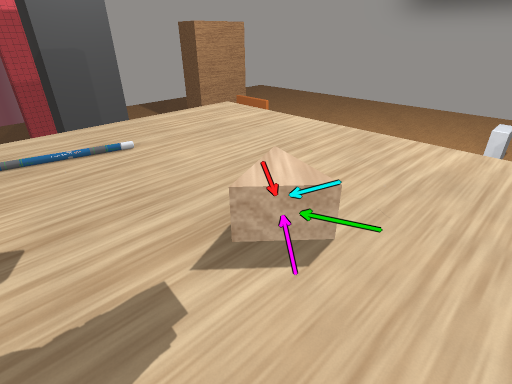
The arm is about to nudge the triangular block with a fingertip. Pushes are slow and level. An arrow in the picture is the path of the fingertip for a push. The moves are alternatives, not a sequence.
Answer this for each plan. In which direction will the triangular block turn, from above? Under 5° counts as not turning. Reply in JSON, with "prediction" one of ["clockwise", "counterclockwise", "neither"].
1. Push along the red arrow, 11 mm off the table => {"prediction": "clockwise"}
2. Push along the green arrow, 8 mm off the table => {"prediction": "clockwise"}
